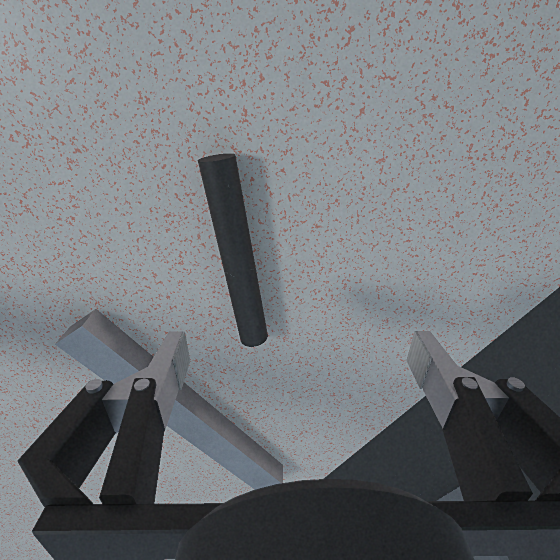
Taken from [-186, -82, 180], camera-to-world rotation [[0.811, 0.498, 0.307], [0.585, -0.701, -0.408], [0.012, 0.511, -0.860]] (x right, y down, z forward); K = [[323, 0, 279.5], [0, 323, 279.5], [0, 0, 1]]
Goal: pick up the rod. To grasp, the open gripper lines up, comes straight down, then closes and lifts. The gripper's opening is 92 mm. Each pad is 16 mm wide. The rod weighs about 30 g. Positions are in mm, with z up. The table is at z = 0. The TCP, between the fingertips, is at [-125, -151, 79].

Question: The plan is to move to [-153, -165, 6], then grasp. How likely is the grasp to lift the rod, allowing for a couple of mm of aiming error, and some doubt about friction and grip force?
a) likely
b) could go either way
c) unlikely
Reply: a
